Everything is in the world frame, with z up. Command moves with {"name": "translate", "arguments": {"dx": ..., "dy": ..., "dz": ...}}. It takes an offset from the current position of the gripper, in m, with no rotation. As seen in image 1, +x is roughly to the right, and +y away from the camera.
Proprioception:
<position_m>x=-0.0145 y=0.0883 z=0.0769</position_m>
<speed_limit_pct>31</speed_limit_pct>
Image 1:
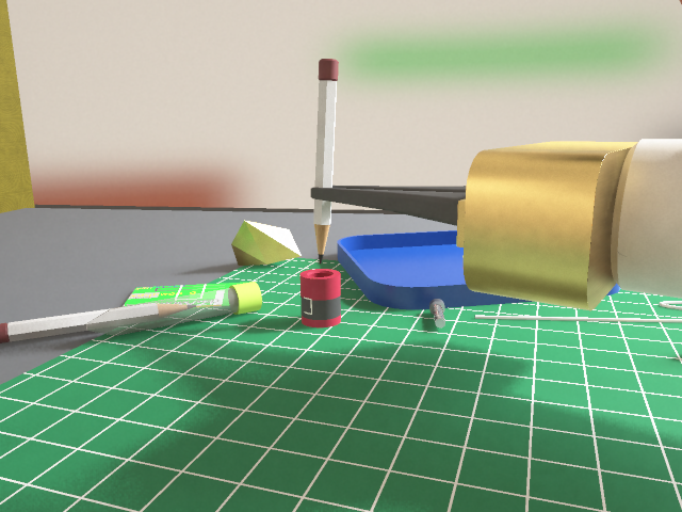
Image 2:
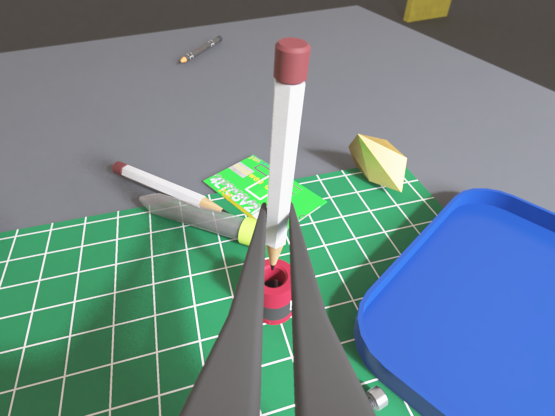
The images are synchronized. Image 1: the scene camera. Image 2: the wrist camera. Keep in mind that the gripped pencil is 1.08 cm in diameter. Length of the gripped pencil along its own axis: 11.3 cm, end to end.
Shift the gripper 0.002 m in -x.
{"name": "translate", "arguments": {"dx": -0.0020, "dy": 0.0000, "dz": 0.0000}}
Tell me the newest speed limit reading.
31%
